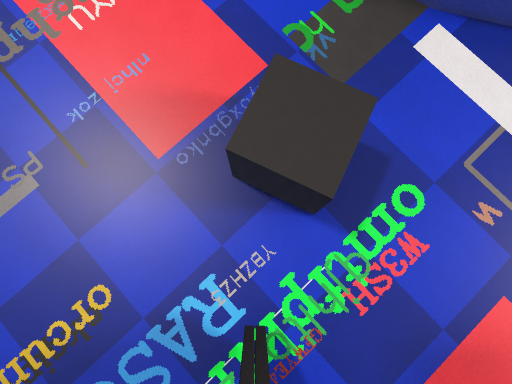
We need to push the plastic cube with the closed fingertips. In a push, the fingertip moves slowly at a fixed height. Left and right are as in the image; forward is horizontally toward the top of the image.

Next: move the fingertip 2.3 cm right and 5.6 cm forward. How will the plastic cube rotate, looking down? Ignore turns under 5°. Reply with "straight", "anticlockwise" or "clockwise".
anticlockwise

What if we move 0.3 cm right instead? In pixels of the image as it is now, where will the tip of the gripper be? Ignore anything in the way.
[264, 337]
